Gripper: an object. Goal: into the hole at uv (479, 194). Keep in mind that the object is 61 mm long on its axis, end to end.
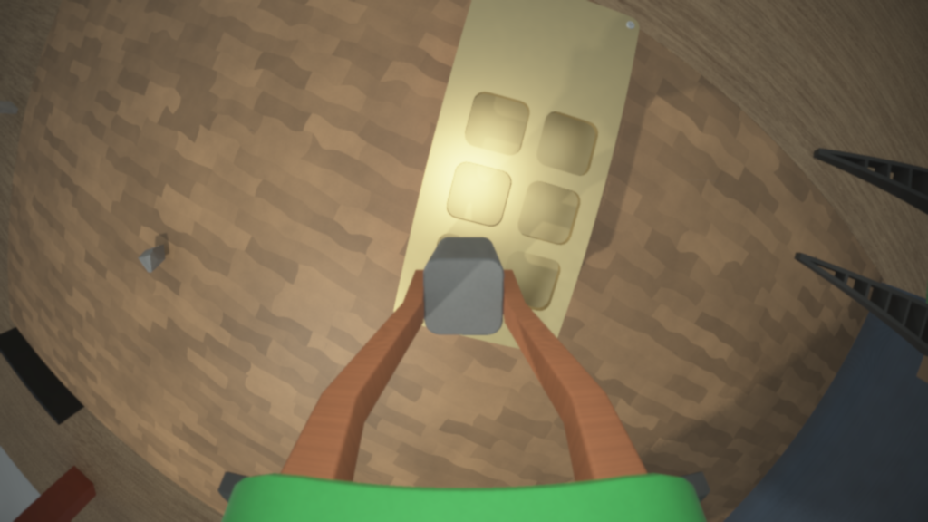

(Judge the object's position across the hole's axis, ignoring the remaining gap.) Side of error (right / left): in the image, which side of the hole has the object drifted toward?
Left

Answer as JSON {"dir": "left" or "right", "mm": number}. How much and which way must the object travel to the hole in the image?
{"dir": "right", "mm": 6}

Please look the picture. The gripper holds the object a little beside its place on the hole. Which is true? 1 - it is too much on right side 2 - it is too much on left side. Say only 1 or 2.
2

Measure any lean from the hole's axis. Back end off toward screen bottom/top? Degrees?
Toward screen top, 2°

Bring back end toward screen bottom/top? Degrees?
Toward screen bottom, 2°

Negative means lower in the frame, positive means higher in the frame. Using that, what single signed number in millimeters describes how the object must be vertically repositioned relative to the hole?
+34 mm

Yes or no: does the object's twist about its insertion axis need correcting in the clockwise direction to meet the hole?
Yes

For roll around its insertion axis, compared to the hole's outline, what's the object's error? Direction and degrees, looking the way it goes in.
Counterclockwise 14°

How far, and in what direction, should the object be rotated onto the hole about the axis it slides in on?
14 degrees clockwise
